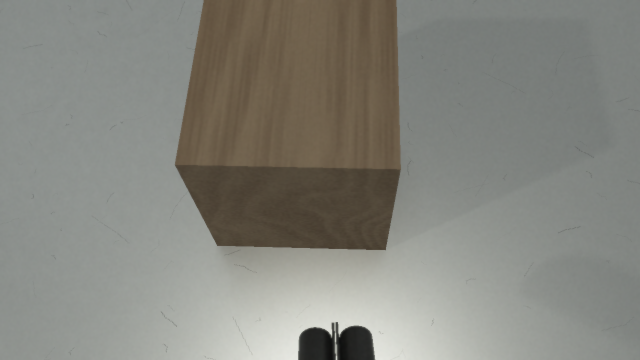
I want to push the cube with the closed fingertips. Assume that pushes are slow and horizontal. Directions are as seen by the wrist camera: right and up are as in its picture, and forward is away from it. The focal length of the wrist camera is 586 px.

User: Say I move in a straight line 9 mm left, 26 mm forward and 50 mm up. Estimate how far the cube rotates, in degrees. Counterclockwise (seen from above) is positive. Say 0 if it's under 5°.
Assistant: 0
